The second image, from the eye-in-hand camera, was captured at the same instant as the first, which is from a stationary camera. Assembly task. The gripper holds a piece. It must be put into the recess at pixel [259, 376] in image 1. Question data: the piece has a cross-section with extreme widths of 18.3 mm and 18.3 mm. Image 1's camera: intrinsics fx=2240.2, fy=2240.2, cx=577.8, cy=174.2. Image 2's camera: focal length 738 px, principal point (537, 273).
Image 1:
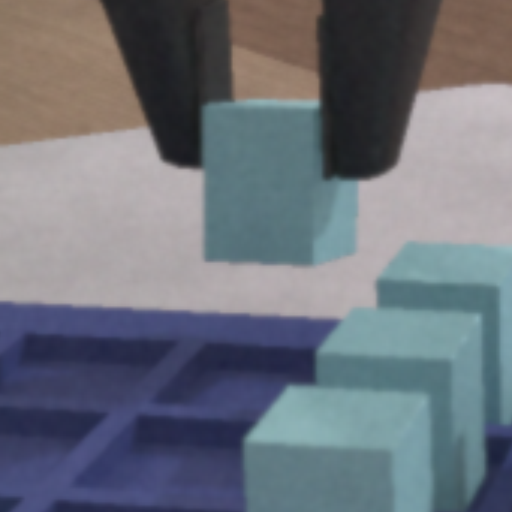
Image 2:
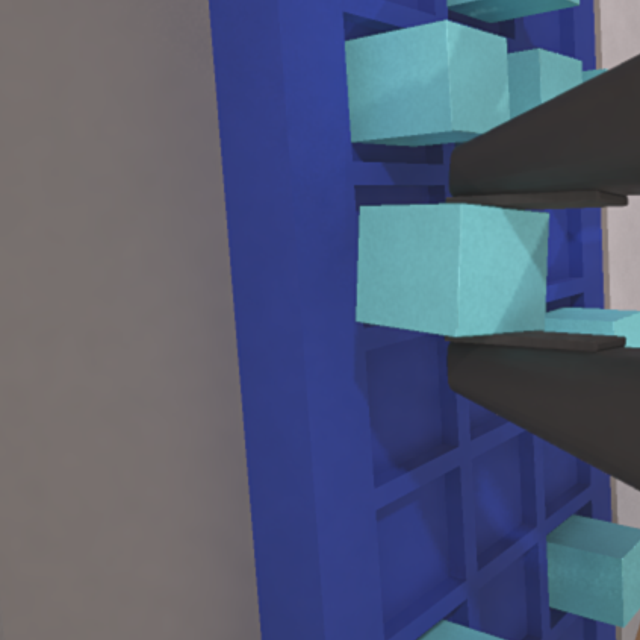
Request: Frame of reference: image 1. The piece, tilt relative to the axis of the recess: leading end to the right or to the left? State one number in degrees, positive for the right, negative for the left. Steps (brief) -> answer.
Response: Leading end at (282, 257)
20 mm back along its center line: (281, 131)
If it were straight, that would be at (276, 135)
The difference has a component of 6.1 px to the right
At about 6.43 px/mm, that's 6.1 / 6.43 = 0.9 mm
Its back end leans asin(0.9 / 20) = 3° that way, so its leading end points to the left
Answer: -3
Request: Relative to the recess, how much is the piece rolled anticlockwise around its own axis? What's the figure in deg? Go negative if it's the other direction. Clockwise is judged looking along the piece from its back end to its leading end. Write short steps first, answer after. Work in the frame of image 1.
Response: Across its leading end, its midline runs from (228, 254) to (336, 259)
Matched to the recess, that would run from (226, 255) to (338, 259)
So it's rolled about 6° clockwise
Answer: -6
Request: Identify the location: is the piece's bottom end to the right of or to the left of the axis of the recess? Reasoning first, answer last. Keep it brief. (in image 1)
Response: Leading end at (282, 257), recess at (259, 376)
Gap along the axis ≈ 13.7 mm
Pushed straight in, it lands at (286, 339)
Its miss has a component of 28.0 px to the right
Scale that way ≈ 6.45 px/mm
Offset = 28.0 / 6.45 = 4.3 mm
Answer: Right
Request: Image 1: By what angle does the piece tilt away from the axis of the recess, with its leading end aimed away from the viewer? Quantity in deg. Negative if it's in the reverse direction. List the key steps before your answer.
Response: If it were straight, the piece would be seen about 72° from end-on
It's seen about 83° from end-on
Its back end leans 83 - 72 = 11° away from the viewer, so its leading end points toward the viewer
Answer: -11
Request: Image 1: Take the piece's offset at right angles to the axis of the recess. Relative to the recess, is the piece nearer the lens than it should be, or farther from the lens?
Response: Farther
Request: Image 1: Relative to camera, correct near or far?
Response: Near
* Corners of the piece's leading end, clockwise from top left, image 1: (203, 261), (252, 248), (357, 253), (313, 266)
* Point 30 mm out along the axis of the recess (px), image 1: (250, 188)
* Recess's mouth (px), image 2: (407, 251)
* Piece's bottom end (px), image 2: (403, 264)
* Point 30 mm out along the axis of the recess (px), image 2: (536, 251)
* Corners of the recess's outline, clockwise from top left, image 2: (354, 184), (444, 184), (451, 308), (363, 328)
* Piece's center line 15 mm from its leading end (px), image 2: (463, 268)
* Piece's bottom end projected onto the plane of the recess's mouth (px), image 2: (345, 264)
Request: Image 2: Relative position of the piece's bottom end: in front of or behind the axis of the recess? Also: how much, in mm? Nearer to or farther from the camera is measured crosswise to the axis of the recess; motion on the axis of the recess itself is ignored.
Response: In front, 16.5 mm
